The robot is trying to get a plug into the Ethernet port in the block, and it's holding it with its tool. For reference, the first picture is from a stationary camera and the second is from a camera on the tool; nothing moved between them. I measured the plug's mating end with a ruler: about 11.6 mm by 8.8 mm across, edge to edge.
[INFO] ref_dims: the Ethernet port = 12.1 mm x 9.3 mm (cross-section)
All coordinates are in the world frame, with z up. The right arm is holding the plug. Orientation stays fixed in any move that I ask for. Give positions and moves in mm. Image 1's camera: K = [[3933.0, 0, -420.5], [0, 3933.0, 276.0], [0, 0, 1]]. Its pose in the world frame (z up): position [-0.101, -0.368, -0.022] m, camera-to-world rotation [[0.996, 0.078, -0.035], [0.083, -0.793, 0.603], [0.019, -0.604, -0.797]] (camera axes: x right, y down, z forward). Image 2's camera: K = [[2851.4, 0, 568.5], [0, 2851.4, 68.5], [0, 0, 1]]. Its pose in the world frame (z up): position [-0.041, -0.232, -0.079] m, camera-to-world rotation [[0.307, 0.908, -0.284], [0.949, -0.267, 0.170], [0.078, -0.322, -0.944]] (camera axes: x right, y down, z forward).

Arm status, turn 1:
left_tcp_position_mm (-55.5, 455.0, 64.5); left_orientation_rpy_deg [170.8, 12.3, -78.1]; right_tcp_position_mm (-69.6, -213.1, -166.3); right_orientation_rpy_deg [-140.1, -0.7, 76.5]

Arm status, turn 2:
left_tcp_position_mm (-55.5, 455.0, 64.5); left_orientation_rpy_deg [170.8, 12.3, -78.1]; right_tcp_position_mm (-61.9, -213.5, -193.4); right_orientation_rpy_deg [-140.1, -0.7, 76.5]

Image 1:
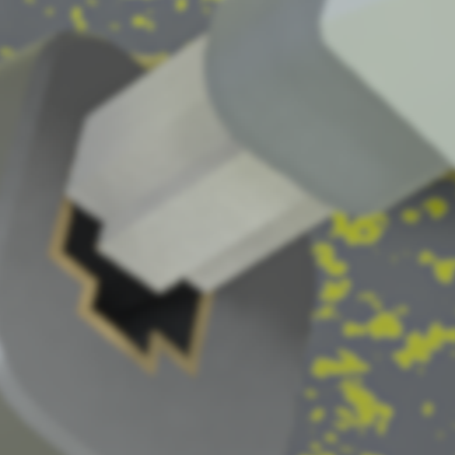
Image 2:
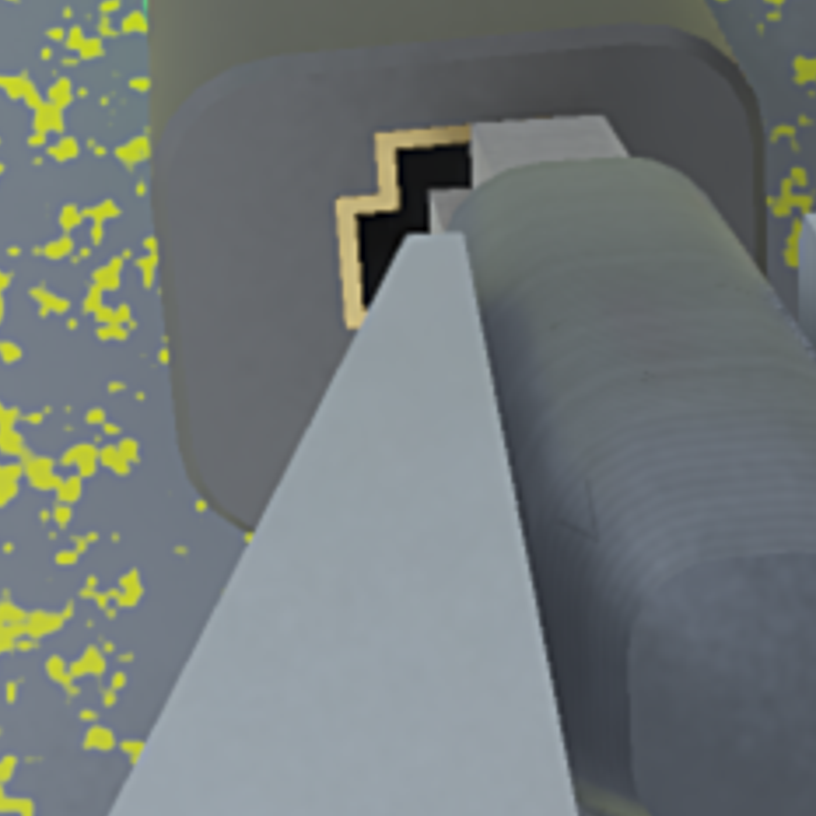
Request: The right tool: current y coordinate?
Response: -213.5 mm
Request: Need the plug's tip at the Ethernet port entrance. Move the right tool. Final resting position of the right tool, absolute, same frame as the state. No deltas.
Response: (-62.3, -216.9, -195.0)
